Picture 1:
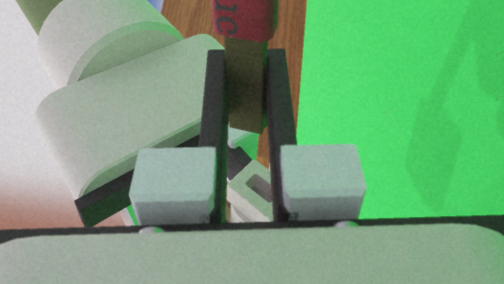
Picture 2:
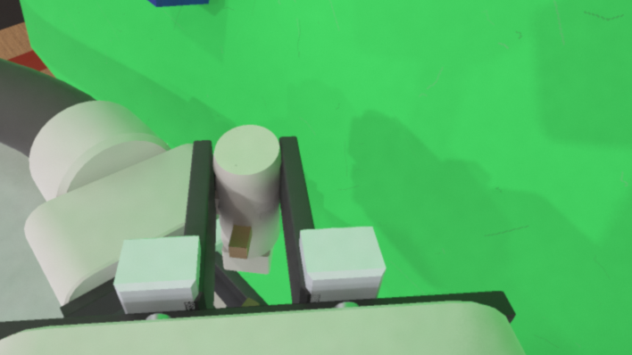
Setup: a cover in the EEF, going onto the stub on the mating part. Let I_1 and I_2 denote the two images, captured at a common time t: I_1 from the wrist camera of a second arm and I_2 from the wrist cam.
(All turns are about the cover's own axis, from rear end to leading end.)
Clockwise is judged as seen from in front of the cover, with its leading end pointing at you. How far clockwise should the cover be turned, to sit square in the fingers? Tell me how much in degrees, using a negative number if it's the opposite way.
12

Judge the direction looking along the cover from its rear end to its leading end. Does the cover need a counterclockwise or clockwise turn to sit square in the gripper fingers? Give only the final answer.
Counterclockwise
